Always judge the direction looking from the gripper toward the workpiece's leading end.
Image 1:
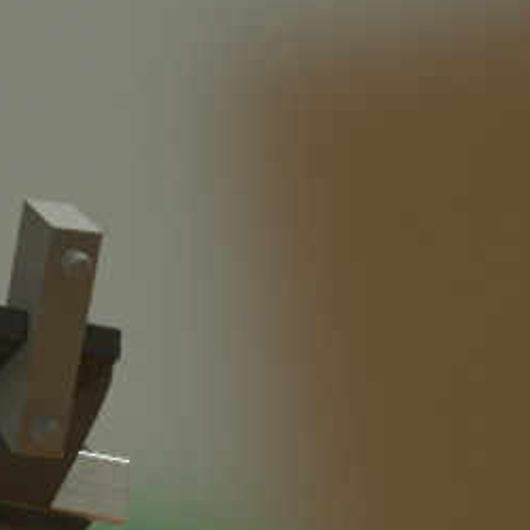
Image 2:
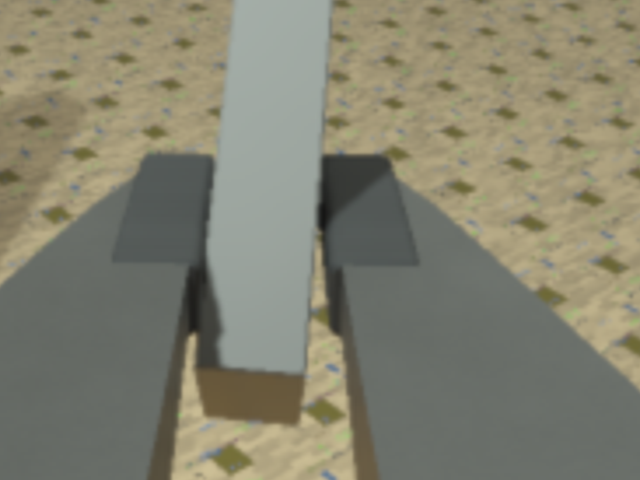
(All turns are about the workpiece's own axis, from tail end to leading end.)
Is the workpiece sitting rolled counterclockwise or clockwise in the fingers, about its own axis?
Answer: clockwise
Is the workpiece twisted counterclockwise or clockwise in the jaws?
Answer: clockwise
